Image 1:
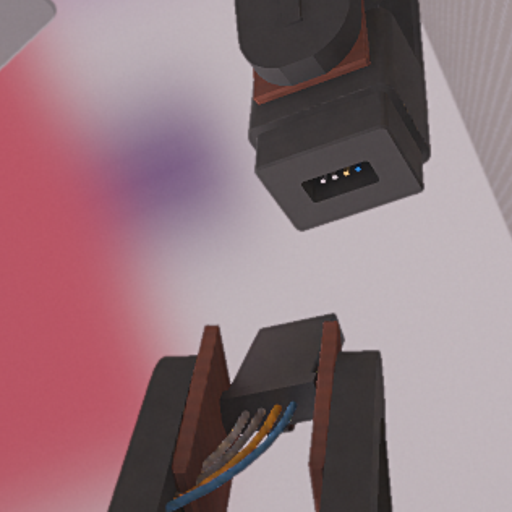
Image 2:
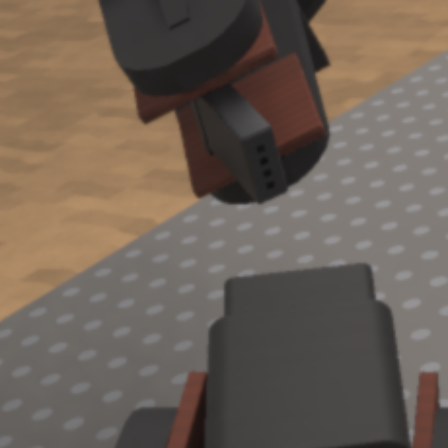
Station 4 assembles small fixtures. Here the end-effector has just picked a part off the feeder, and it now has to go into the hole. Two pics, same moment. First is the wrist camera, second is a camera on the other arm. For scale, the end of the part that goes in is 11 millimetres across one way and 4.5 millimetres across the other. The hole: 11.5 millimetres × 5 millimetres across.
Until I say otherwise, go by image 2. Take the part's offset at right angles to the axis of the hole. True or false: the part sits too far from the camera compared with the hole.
False
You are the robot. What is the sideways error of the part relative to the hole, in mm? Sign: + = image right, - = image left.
-4.0 mm
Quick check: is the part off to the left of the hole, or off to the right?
It's off to the left.
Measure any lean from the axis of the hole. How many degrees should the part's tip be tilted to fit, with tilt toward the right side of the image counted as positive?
-24°
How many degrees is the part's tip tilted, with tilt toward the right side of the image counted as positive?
24°
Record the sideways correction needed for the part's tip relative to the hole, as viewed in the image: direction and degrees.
Left, 24°
